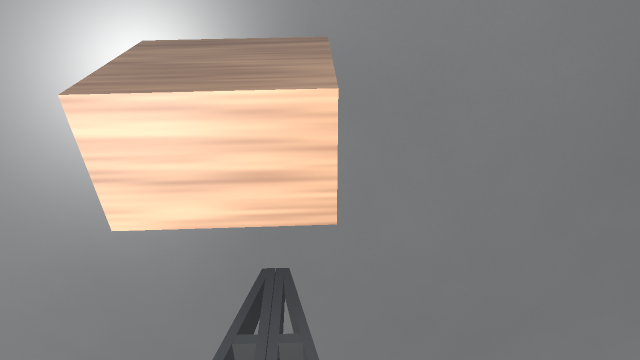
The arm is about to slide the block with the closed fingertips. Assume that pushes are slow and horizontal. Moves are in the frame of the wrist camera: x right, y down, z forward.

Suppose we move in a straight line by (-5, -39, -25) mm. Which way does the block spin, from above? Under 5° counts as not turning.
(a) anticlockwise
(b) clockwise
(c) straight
c
